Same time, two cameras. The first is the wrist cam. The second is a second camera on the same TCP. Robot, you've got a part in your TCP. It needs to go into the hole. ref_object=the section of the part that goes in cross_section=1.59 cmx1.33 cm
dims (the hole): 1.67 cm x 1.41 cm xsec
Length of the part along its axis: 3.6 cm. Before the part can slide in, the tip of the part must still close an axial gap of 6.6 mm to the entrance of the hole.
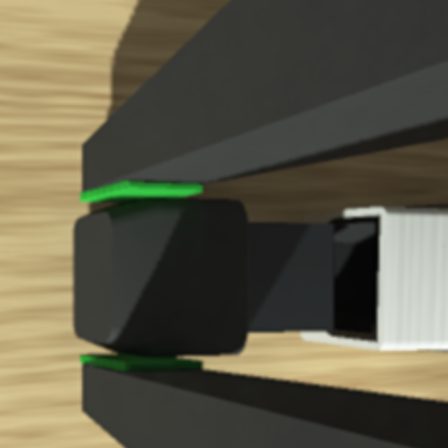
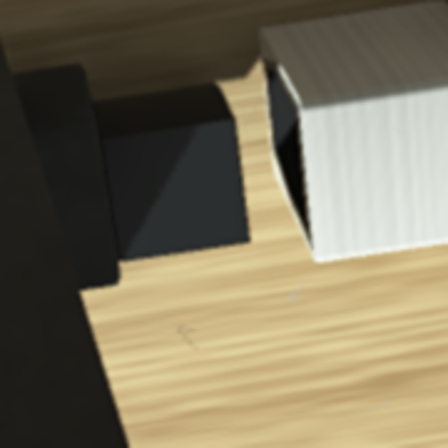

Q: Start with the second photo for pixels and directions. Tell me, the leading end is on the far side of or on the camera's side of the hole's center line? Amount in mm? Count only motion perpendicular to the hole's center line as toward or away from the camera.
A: 0.0 mm

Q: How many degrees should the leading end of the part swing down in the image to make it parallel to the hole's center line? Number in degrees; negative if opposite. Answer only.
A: 0.0

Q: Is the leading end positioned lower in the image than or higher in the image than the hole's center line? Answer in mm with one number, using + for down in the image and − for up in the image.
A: 0.2

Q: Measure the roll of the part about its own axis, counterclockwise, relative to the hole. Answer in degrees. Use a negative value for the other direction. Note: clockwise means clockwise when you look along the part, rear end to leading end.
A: 2.1

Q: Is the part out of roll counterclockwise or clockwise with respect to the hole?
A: Counterclockwise

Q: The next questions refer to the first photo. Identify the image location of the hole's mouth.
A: (340, 277)

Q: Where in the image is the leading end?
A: (304, 278)

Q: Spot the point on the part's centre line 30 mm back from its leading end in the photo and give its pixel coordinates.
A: (127, 277)

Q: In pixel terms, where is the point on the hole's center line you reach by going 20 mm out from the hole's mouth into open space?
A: (227, 277)

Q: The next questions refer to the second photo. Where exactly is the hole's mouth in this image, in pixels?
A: (286, 140)

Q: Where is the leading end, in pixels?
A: (231, 150)

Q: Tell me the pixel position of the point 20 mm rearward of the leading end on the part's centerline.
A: (62, 176)

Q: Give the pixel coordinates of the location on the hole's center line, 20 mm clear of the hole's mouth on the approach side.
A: (117, 166)

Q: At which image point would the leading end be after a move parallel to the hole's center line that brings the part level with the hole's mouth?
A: (286, 142)

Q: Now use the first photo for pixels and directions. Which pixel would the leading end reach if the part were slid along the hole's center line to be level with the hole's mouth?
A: (340, 278)
